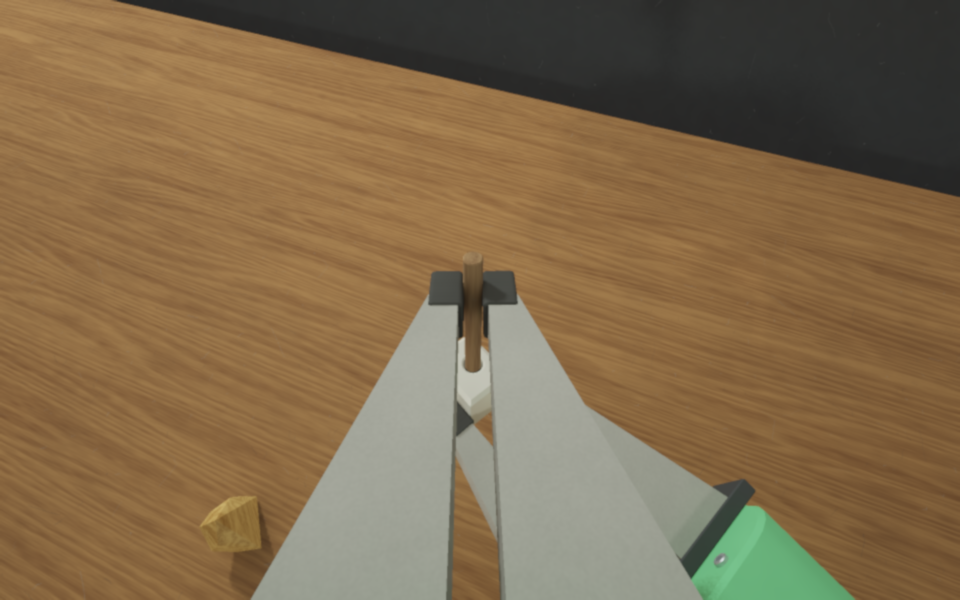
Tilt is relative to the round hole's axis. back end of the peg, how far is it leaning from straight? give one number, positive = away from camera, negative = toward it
+7°
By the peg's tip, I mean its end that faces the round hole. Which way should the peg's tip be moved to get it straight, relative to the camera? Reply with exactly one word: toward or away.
away
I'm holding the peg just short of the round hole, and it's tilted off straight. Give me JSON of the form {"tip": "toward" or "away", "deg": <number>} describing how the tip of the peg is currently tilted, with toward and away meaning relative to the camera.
{"tip": "toward", "deg": 7}
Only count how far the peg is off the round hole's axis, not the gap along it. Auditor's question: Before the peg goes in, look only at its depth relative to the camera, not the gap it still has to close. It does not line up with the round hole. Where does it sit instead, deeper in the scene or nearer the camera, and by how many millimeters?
Nearer the camera, 5.6 mm
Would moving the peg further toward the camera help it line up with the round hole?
No
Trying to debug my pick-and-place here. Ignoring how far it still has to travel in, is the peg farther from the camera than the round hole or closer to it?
Closer
